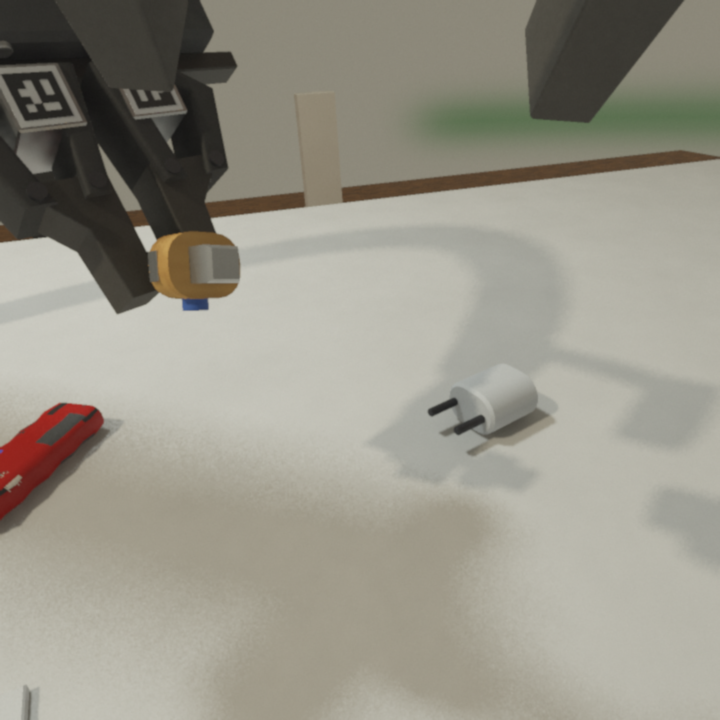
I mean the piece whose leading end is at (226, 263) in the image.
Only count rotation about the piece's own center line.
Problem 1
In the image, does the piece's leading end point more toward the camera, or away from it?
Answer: Toward
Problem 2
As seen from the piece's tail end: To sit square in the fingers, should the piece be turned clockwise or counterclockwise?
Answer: Clockwise
